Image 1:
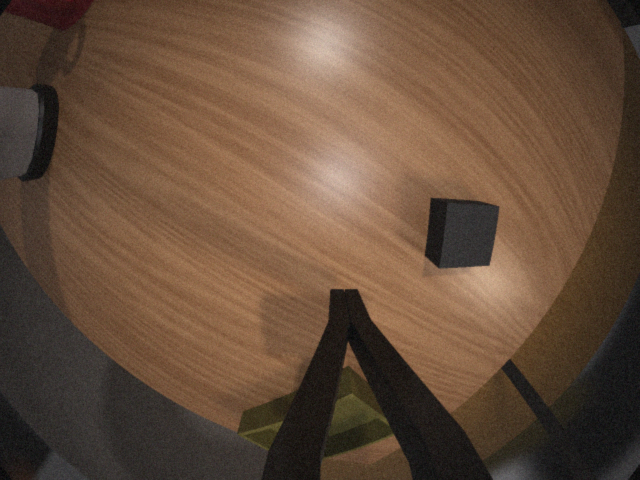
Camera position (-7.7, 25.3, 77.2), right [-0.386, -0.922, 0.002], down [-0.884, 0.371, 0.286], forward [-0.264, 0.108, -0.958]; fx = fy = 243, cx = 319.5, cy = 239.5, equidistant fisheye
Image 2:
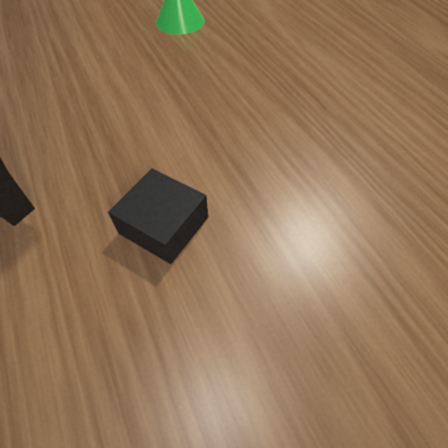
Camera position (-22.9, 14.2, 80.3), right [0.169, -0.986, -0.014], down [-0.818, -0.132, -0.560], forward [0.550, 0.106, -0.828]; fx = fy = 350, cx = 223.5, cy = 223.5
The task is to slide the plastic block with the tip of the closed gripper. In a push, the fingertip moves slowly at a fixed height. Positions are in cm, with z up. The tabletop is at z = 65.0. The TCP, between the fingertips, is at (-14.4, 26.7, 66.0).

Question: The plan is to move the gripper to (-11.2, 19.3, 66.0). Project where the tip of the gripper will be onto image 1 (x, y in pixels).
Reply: (453, 193)

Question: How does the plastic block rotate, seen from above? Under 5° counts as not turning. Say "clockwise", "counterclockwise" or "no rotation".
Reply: clockwise

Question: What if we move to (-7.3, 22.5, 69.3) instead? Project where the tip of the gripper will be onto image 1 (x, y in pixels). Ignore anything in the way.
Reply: (390, 127)
